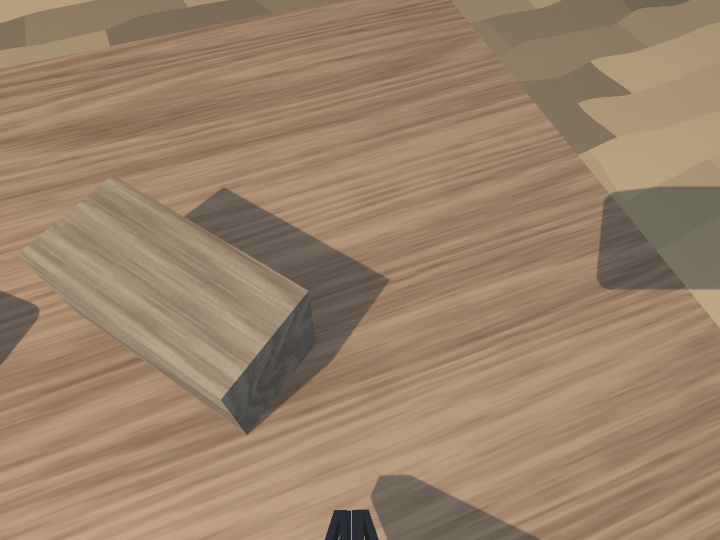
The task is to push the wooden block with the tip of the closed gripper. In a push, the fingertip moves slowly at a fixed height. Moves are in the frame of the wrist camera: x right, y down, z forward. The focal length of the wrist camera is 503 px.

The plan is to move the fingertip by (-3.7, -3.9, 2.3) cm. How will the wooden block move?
It slides along with almost no turn.

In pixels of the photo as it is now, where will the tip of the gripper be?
(219, 335)
